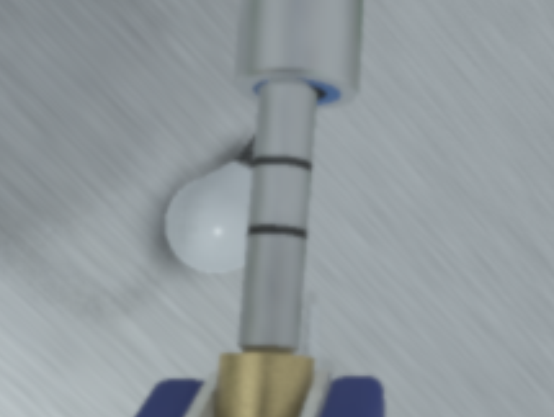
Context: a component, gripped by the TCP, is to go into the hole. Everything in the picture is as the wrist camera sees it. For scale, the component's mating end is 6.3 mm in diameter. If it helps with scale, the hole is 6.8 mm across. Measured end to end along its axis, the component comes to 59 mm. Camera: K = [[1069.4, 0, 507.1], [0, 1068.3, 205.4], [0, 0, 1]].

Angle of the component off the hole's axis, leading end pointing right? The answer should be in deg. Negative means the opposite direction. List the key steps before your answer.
Leading end at (288, 84)
30 mm back along its center line: (267, 356)
If it were straight, that would be at (275, 356)
The difference has a component of 7.4 px left
At about 9.77 px/mm, that's 7.4 / 9.77 = 0.8 mm
Its back end leans asin(0.8 / 30) = 2° that way, so its leading end points right
Final answer: 2

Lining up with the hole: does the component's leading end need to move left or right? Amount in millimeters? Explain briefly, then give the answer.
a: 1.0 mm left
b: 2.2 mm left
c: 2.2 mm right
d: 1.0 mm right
Leading end at (288, 84), hole at (297, 92)
Gap along the axis ≈ 1.2 mm
Pushed straight in, it lands at (289, 74)
Its miss has a component of 8.9 px left
Scale that way ≈ 8.96 px/mm
Offset = 8.9 / 8.96 = 1.0 mm
Final answer: d

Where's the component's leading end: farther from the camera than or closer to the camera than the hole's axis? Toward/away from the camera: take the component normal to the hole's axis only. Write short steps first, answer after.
Leading end at (288, 84), hole at (297, 92)
Gap along the axis ≈ 1.2 mm
Pushed straight in, it lands at (289, 74)
Its miss has a component of 17.6 px closer to the camera
Scale that way ≈ 2.8 px/mm
Offset = 17.6 / 2.8 = 6.3 mm
Final answer: Closer
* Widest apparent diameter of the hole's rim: 59 px
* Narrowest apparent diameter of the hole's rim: 18 px
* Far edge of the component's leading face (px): (288, 90)
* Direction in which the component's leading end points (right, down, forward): [0.03, -0.98, 0.22]
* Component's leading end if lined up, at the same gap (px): (296, 102)
